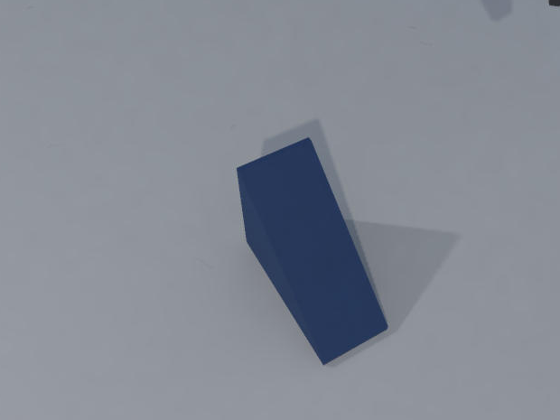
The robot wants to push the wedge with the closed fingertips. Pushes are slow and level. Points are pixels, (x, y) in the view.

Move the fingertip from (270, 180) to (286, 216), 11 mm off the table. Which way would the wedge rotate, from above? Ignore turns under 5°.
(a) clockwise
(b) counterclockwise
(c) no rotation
c

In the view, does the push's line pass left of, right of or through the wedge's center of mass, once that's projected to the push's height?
Through it

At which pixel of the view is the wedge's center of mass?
(302, 245)

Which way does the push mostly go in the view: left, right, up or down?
down
